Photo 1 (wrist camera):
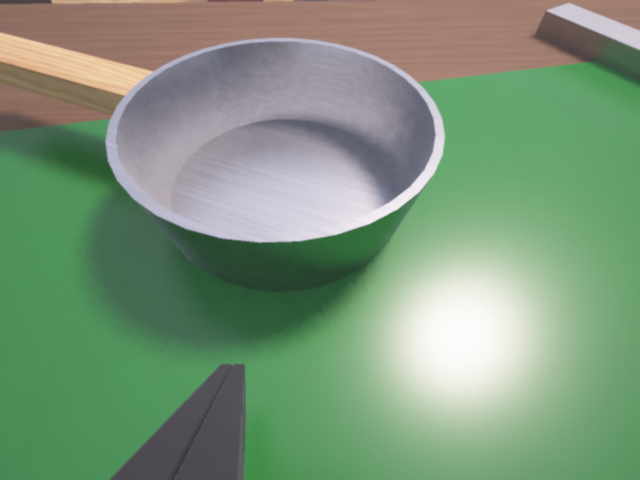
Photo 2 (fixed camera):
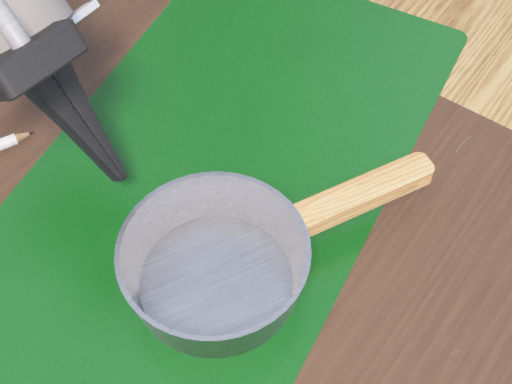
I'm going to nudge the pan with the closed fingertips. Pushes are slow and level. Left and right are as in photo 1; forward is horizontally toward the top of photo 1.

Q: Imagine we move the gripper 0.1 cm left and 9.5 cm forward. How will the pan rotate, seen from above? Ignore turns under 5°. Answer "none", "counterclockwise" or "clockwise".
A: none
